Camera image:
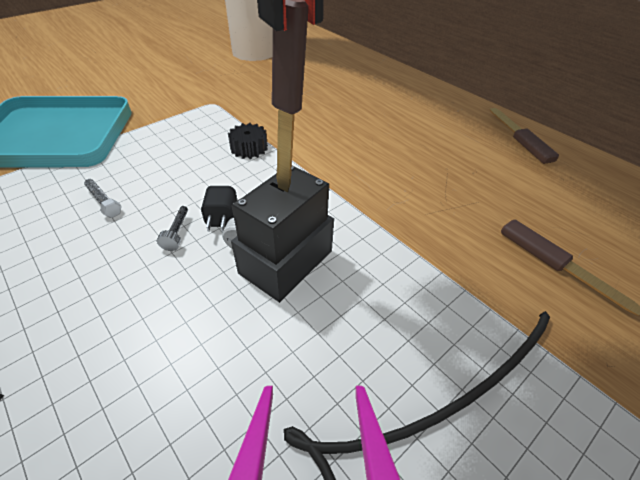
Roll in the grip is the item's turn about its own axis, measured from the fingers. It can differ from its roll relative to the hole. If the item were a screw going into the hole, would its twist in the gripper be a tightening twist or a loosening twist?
It would be a loosening twist of 23 degrees.
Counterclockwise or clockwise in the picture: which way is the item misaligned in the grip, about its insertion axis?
counterclockwise
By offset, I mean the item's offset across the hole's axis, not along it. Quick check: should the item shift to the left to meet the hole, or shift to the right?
It should shift to the left.
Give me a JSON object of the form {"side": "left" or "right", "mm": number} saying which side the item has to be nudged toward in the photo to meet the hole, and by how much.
{"side": "left", "mm": 3.8}
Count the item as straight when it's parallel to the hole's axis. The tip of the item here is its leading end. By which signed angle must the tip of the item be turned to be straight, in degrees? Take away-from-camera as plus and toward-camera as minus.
+6°
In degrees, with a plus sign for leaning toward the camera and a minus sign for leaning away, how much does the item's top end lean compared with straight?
-6°
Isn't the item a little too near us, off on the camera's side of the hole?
Yes
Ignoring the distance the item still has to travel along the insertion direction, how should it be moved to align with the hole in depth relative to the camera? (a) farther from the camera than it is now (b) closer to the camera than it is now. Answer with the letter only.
a
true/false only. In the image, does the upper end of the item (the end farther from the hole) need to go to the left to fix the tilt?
true
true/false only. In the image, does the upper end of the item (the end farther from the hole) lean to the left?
false
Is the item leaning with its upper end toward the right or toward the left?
Its upper end is leaning toward the right.
